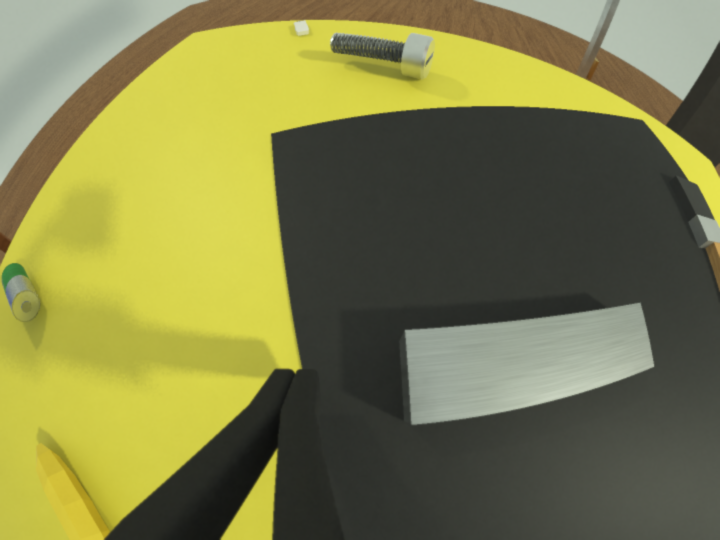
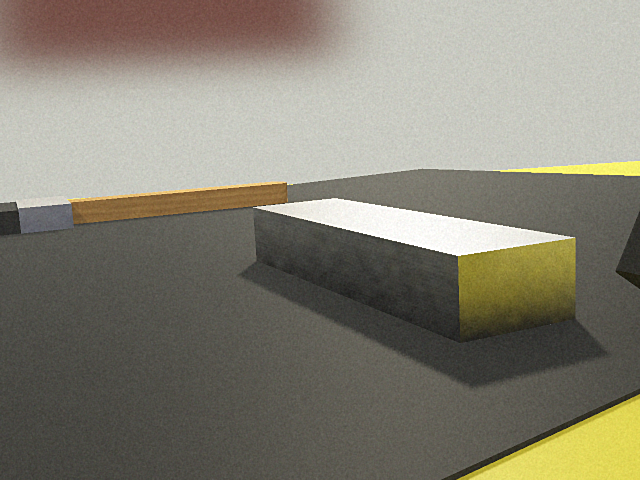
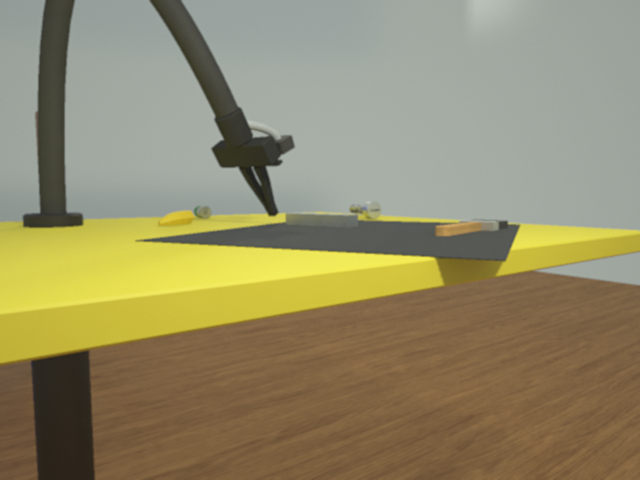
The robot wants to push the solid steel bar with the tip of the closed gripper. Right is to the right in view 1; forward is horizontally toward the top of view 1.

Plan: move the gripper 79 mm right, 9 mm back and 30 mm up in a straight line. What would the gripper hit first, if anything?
Nothing
